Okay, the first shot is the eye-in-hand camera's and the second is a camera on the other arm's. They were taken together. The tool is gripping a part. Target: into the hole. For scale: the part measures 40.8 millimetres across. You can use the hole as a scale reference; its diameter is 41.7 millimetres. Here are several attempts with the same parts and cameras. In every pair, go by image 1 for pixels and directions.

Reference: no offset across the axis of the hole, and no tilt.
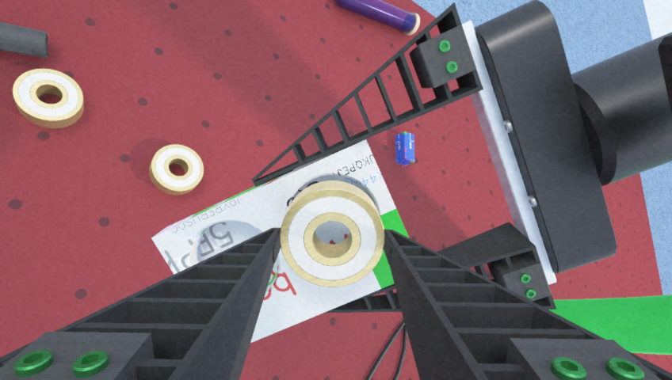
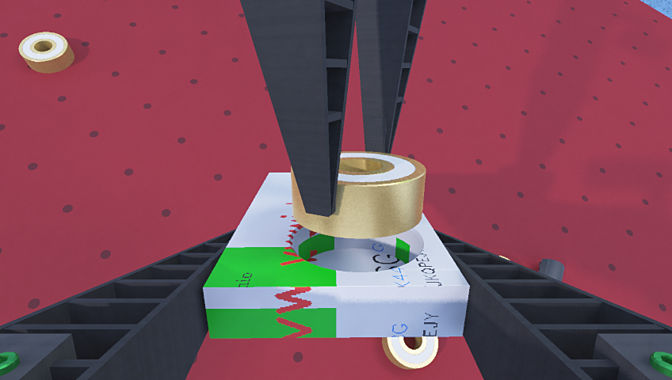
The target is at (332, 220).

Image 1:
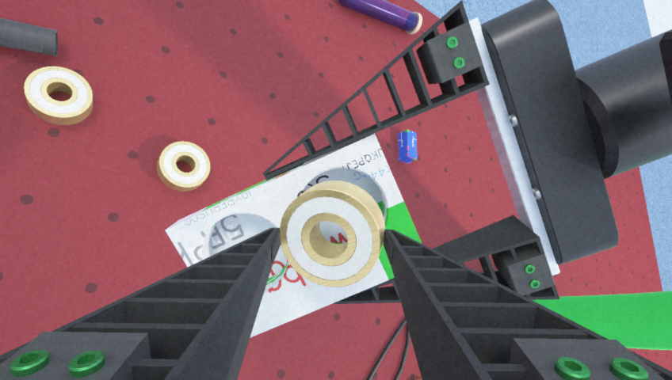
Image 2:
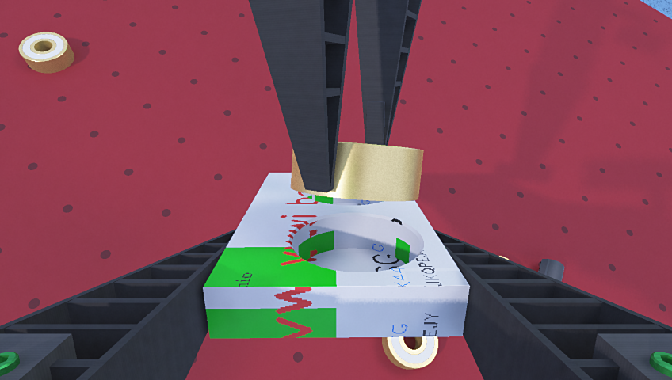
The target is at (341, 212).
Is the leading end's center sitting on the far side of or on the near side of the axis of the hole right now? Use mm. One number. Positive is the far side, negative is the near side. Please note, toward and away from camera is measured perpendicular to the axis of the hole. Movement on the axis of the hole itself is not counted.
1.8
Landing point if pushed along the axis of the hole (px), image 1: (336, 216)

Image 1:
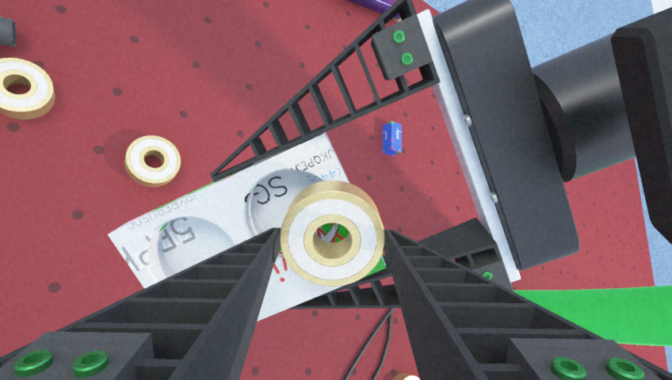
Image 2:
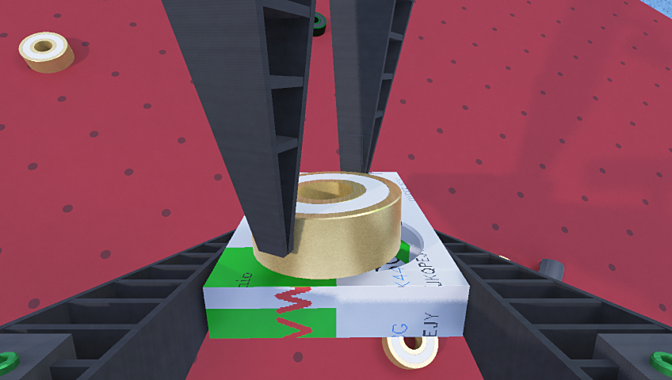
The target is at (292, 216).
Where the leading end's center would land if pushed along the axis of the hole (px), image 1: (332, 221)
